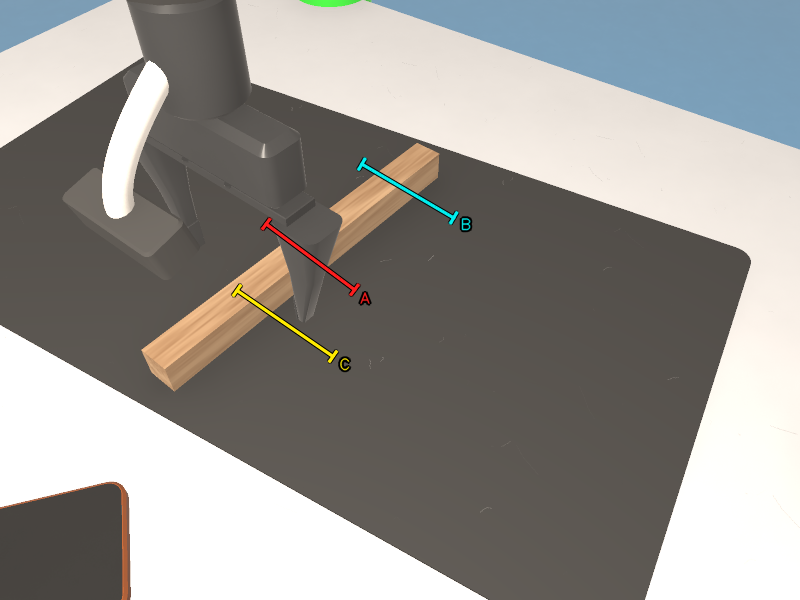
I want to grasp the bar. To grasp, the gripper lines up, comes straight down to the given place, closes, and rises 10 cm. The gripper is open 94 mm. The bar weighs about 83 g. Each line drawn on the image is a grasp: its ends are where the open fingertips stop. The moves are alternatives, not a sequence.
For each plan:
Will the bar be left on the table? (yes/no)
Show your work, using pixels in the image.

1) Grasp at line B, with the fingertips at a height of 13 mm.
Open fingertips: (361, 164) and (453, 217)
Way in: clear.
The fingers overlap it by 11 mm from their tips.
Width at the pads: 22 mm
Once gripped, the pads press on it head-on.
Weight: about 83 g
Center of mass: (311, 250), 93 mm horizontally from the middle of where it's gripped
The pads can hold that.
Answer: no

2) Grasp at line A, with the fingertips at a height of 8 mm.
Open fingertips: (266, 224) and (354, 289)
Way in: clear.
The fingers overlap it by 15 mm from their tips.
Width at the pads: 22 mm
Once gripped, the pads press on it about 5° from head-on.
Weight: about 83 g
Center of mass: (311, 250), 3 mm horizontally from the middle of where it's gripped
The pads can hold that.
Answer: no
